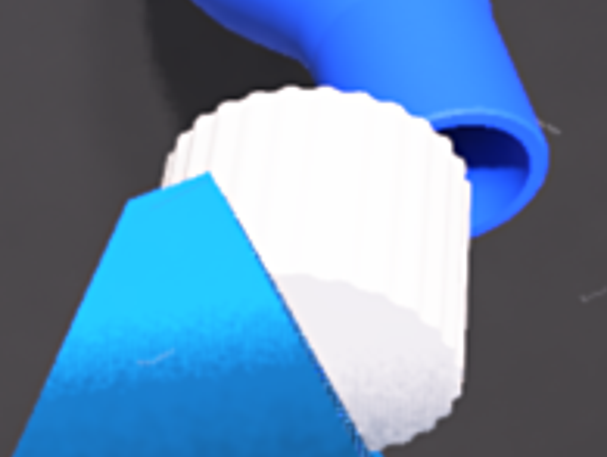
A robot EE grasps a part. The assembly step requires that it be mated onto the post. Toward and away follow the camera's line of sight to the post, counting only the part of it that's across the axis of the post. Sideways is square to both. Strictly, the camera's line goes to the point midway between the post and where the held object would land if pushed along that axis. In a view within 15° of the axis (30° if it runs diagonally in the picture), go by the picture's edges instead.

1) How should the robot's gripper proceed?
Tilt the part's rear end 15° to the right, pivoting on its leading end. Move the part 9 mm to the right and 6 mm away from the viewer. Then guide it straight on.
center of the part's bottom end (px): (311, 193)
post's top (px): (448, 182)
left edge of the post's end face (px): (352, 210)
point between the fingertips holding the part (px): (260, 319)
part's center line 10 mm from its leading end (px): (298, 303)
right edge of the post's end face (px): (548, 152)
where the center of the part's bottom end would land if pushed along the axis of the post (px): (304, 165)
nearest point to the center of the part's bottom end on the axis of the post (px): (458, 210)
